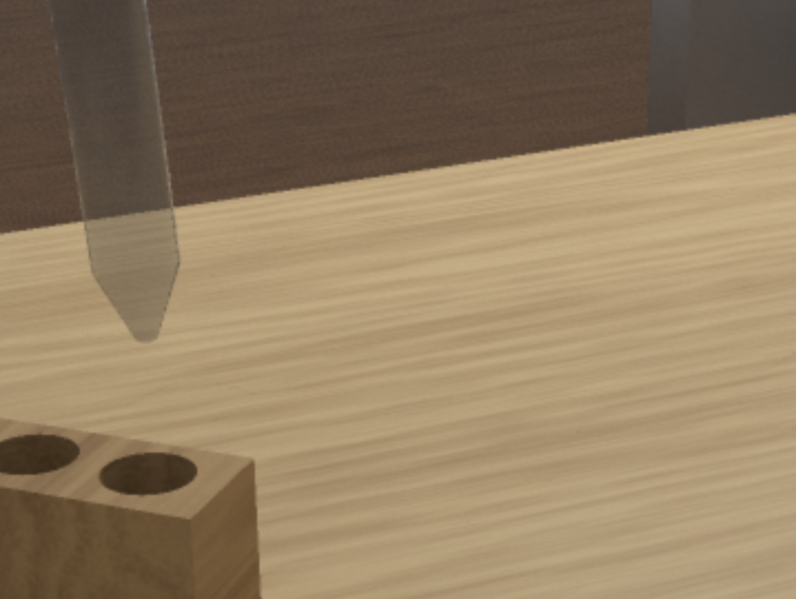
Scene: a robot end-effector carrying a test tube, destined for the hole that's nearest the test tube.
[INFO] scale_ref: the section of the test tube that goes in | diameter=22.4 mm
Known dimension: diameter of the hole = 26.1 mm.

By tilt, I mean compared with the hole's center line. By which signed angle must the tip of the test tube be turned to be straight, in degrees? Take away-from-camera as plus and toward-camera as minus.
-4°

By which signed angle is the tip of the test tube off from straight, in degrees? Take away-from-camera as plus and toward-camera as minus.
+4°

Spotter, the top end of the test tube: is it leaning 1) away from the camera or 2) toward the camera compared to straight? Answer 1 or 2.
2

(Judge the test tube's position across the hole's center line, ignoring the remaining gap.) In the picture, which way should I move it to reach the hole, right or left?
left

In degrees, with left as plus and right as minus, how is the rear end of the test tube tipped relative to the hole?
+4°

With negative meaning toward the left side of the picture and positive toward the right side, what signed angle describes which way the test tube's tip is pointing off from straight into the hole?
+4°

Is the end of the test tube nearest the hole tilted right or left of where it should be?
right
